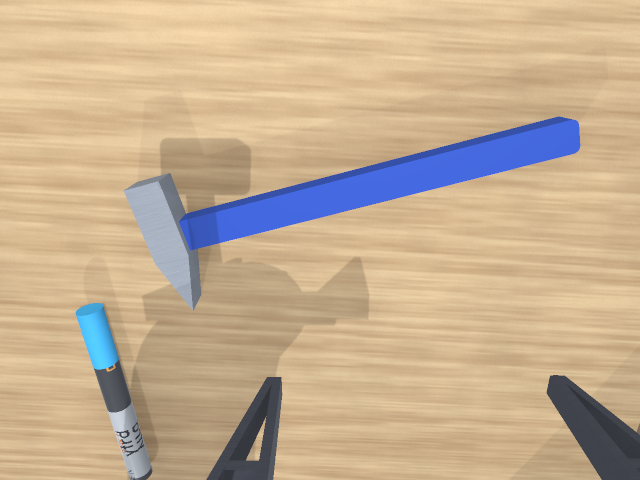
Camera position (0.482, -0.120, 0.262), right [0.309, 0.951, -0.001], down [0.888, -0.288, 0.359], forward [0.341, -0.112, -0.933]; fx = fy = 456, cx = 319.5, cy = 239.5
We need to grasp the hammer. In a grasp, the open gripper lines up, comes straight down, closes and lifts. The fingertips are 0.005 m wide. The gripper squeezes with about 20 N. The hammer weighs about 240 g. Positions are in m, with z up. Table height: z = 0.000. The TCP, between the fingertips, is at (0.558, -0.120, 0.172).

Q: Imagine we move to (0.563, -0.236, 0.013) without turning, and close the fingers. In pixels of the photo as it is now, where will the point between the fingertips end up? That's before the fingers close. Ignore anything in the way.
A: (178, 266)

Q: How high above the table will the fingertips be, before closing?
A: 0.013 m

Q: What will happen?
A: It's held firmly, and lifts cleanly.

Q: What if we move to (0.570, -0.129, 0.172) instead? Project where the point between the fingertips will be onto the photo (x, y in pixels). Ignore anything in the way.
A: (392, 433)

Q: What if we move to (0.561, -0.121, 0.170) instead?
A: (413, 390)

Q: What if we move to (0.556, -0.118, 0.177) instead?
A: (427, 393)

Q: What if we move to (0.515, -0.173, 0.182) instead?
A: (118, 317)
